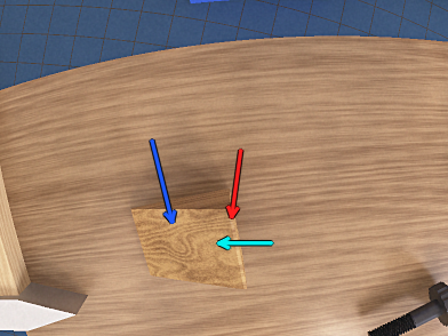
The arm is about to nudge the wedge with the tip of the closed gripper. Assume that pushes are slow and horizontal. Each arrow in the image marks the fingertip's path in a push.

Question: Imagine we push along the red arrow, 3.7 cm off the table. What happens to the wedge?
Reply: It slides, and turns clockwise by about 15° (seen from above).
